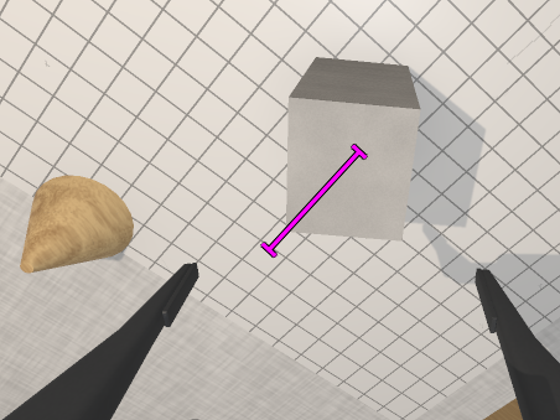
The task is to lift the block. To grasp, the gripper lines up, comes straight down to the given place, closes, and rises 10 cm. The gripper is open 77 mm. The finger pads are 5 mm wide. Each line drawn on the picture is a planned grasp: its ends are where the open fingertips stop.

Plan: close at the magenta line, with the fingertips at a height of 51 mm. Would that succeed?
No
